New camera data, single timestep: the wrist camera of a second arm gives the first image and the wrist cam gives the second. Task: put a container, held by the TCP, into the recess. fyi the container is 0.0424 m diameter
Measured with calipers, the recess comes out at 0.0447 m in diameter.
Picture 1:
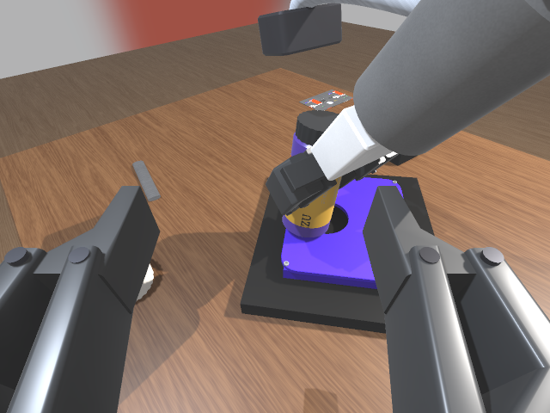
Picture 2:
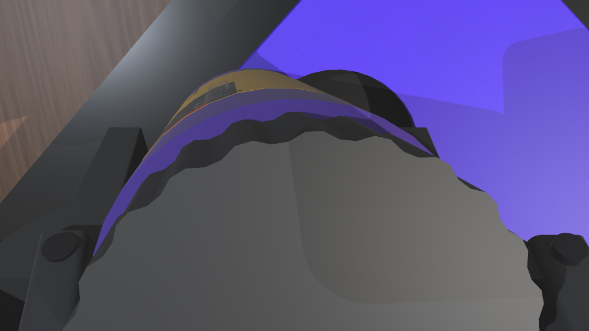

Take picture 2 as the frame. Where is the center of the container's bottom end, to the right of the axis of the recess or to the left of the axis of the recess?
Left
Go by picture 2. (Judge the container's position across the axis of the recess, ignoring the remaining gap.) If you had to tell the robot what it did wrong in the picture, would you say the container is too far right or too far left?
I'd say it's too far left.
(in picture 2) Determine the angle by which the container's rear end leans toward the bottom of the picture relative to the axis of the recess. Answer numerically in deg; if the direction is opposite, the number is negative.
0.1
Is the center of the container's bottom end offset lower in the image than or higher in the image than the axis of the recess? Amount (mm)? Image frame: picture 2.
1.7 mm higher
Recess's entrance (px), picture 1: (324, 216)
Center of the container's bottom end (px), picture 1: (305, 222)
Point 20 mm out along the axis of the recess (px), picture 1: (326, 200)
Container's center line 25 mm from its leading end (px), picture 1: (309, 200)
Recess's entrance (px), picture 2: (335, 154)
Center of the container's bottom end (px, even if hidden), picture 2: (252, 150)
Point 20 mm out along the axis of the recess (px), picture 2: (341, 172)
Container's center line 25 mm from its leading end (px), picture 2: (258, 172)
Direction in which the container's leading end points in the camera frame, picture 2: [-0.13, -0.22, 0.97]
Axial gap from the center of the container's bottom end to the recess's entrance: 2.7 mm
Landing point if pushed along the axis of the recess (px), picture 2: (253, 148)
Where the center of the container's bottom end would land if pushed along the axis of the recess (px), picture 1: (305, 224)
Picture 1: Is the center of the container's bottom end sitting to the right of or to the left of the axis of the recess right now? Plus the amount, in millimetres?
17.1 mm left
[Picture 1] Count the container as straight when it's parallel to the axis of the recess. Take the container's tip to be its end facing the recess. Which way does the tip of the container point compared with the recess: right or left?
Left
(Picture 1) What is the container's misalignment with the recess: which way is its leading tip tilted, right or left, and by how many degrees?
Left, 5.6 degrees
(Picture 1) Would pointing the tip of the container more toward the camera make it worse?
Yes
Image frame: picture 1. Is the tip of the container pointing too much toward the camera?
Yes
